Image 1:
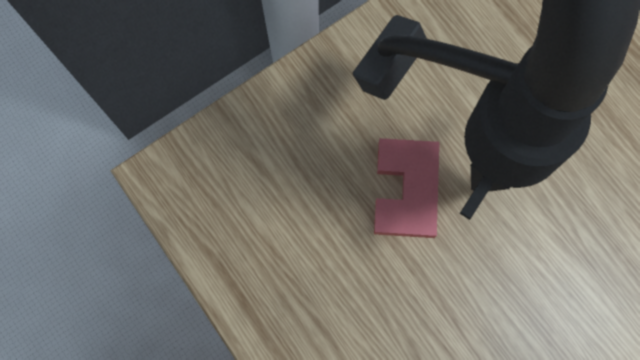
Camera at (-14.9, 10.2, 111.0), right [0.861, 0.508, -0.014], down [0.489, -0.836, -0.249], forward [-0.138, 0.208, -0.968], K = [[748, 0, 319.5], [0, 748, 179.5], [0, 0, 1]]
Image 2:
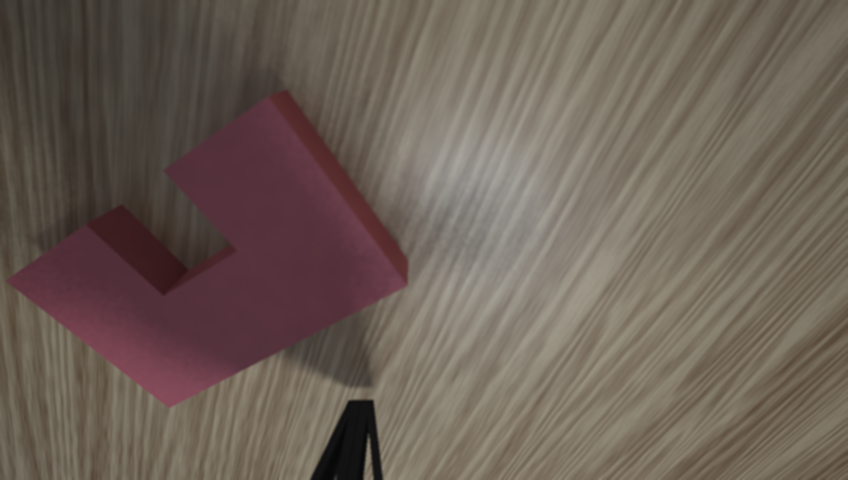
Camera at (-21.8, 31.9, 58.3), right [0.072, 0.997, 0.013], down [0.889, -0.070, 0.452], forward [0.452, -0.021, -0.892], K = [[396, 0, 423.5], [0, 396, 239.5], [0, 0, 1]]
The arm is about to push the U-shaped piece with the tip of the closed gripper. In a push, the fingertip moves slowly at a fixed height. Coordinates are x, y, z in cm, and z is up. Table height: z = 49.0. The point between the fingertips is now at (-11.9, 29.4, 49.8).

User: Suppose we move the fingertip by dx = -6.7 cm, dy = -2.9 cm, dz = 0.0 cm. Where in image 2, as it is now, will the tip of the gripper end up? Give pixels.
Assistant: (193, 210)

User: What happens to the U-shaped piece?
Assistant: It slides, and turns counterclockwise by about 25° (seen from above).

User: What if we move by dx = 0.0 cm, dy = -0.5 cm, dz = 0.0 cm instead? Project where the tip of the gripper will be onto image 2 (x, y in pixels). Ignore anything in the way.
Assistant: (344, 407)
